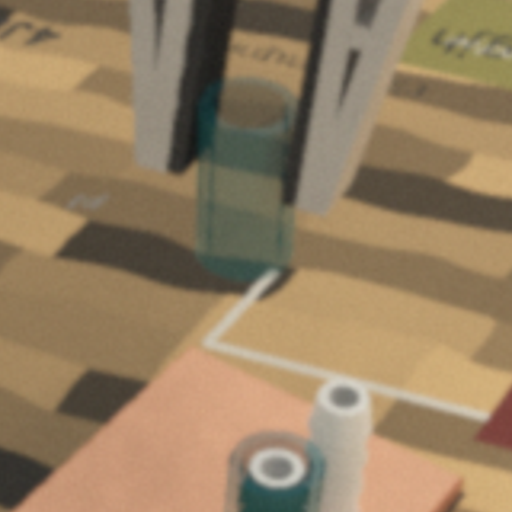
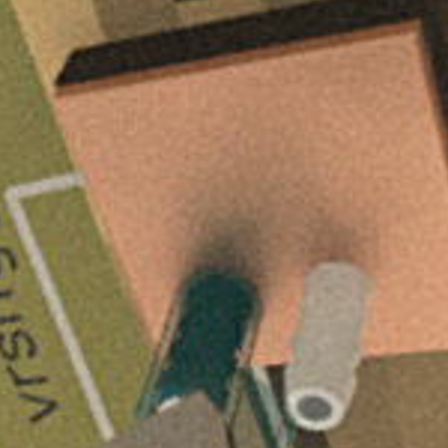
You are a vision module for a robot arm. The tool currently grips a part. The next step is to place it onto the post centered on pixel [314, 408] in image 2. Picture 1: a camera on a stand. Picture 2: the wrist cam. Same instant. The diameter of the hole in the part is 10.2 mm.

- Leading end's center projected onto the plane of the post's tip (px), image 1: [235, 352]

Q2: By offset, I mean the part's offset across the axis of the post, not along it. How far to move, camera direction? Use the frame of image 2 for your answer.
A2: 15.9 mm away from the camera.
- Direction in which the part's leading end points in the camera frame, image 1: [-0.20, 0.72, 0.67]

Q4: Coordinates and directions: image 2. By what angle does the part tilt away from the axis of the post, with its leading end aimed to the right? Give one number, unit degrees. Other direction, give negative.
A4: 2
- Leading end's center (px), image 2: [238, 416]
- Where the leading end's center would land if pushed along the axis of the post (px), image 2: [267, 306]
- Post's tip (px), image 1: [343, 397]

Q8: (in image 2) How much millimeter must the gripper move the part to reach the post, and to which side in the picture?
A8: 8.8 mm to the right
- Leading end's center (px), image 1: [244, 252]
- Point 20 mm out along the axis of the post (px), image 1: [357, 298]
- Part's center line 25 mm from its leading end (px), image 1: [250, 113]

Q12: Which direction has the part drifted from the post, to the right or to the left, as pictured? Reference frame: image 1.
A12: It has drifted to the left.

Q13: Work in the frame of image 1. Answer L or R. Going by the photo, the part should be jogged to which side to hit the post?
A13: R
